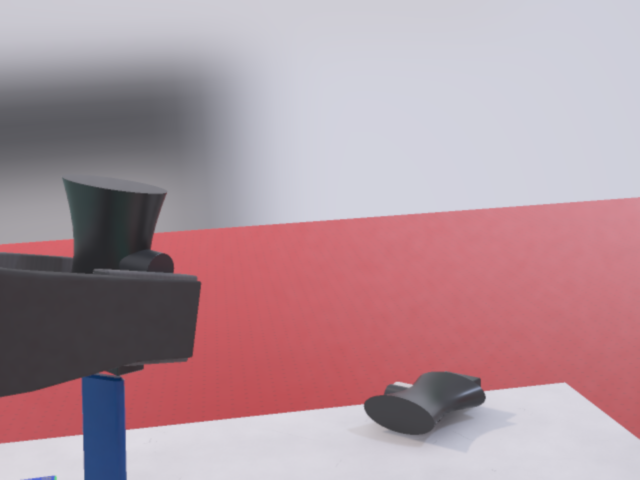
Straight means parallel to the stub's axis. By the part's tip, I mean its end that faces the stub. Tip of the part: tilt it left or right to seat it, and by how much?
Right by 3°
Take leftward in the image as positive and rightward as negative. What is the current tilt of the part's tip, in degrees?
3°
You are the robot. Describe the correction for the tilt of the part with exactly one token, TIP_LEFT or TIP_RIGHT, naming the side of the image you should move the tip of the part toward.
TIP_RIGHT
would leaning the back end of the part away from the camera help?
yes
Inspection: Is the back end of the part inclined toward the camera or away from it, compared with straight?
The back end is inclined 6° toward the camera.
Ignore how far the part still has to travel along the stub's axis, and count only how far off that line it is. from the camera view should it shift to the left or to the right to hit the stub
to the left
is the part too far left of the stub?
no
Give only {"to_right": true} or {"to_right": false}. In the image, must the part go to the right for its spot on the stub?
{"to_right": false}
